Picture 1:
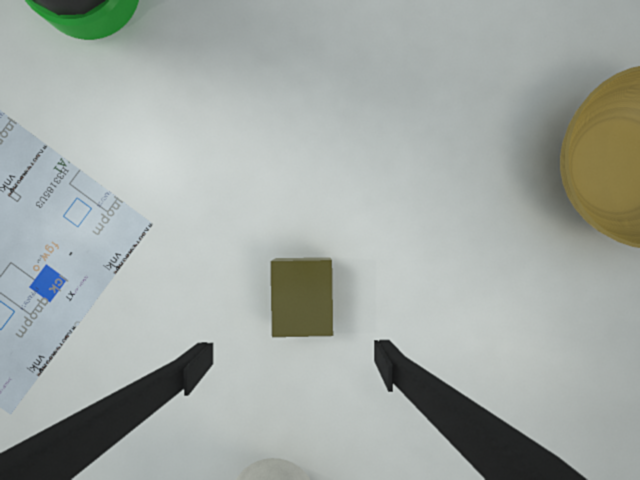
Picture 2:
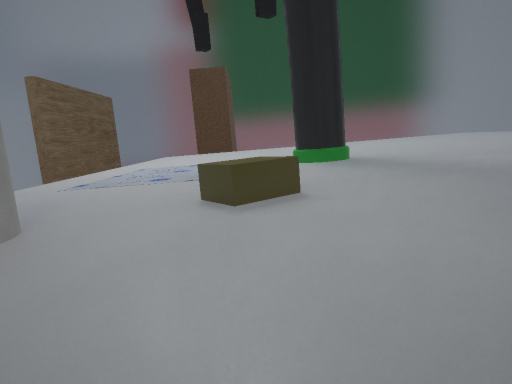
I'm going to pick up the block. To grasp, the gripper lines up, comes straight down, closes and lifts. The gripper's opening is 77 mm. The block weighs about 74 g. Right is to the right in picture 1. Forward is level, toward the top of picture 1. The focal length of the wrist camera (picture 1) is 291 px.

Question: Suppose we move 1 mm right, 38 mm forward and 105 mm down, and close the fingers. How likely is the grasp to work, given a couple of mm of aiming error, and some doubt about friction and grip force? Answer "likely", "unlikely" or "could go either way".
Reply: could go either way

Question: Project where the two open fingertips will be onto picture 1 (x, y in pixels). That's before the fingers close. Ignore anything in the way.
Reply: (258, 256) and (350, 255)

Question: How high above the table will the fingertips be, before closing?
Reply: 13 mm

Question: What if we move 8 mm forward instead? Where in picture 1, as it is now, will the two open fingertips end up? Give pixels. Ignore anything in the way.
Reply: (213, 336) and (373, 333)

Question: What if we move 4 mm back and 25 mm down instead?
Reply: (229, 341) and (364, 339)

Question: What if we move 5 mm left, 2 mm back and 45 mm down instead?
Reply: (230, 327) and (351, 326)

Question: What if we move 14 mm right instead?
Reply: (243, 352) and (402, 350)
